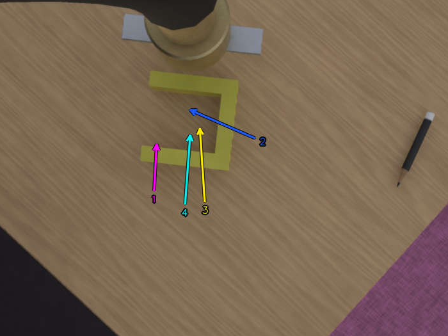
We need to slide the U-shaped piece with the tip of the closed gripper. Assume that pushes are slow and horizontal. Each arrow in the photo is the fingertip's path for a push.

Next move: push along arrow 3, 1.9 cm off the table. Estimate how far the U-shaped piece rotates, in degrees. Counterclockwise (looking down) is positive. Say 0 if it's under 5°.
0
